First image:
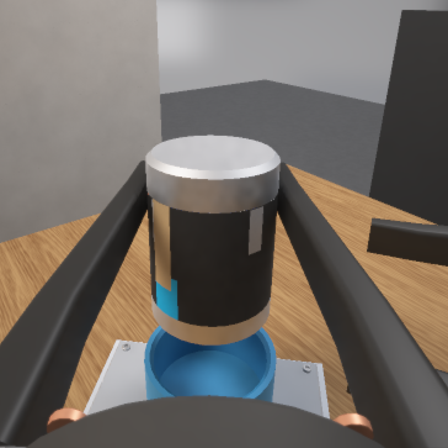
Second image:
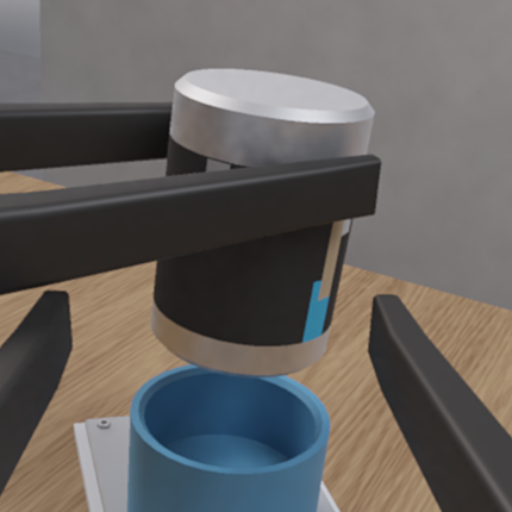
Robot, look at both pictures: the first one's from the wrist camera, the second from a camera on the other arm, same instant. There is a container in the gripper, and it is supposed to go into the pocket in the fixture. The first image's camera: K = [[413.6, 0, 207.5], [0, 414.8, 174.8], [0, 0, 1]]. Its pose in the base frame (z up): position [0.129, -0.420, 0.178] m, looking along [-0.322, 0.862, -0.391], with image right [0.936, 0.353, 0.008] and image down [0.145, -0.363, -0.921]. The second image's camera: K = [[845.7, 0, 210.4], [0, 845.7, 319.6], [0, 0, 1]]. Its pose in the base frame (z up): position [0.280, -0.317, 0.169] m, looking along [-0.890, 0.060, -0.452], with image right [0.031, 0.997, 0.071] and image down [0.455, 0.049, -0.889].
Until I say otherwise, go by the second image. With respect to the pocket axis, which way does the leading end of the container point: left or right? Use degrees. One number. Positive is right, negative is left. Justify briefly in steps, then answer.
Leading end at x=237, y=337
50 mm back along its center line: x=266, y=150
If it were straight, that would be at x=255, y=150
The difference has a component of 10.8 px right
At about 4.24 px/mm, that's 10.8 / 4.24 = 2.5 mm
Its rear end leans asin(2.5 / 50) = 3° that way, so its leading end points left
=> -3
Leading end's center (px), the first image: x=210, y=307
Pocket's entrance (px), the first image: x=210, y=351
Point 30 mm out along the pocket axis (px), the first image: x=211, y=293
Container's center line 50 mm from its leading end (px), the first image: x=212, y=189
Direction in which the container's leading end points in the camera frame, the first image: [-0.01, 0.94, 0.34]
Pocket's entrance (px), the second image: x=230, y=412
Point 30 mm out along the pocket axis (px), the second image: x=240, y=315
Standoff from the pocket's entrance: 23.5 mm
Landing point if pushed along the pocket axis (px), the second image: x=230, y=412
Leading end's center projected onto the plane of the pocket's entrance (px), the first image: x=210, y=351
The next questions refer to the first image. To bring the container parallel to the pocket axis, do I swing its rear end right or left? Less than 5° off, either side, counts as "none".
none
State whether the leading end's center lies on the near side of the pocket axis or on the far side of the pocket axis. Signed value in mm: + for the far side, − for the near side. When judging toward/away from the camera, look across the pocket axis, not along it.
-0.1
